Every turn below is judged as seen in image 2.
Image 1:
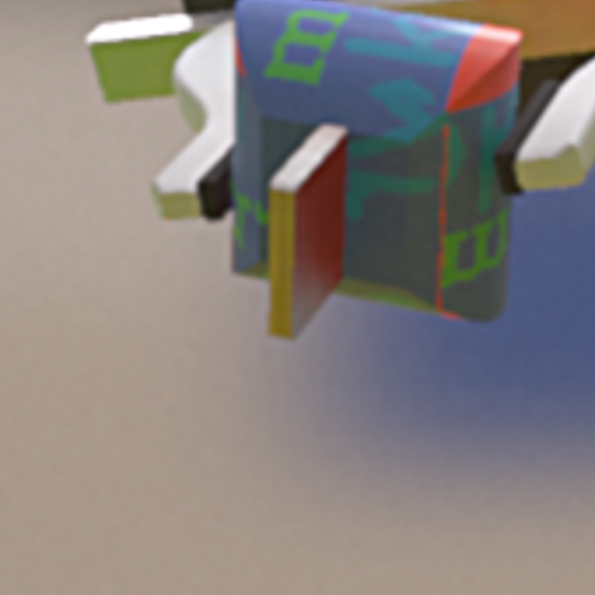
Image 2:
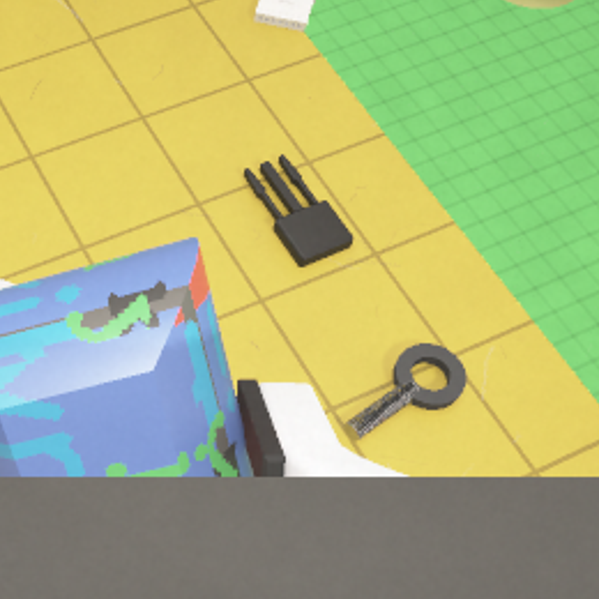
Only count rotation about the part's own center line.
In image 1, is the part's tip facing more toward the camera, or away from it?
toward
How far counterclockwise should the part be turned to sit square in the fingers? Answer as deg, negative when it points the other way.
-15.6
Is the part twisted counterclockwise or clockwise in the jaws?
counterclockwise
